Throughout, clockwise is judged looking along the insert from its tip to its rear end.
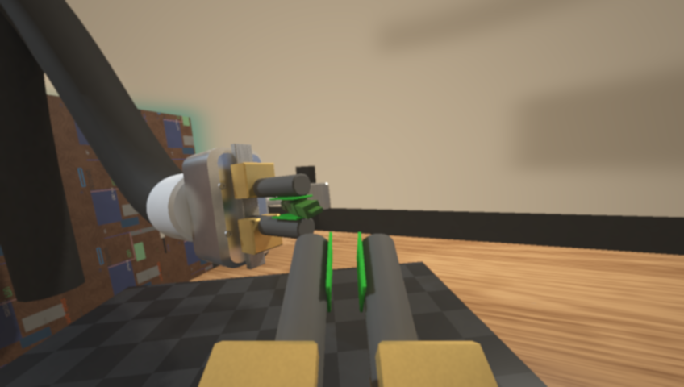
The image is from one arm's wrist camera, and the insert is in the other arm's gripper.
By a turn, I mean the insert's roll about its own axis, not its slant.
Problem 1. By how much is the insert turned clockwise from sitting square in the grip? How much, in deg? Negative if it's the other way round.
-19
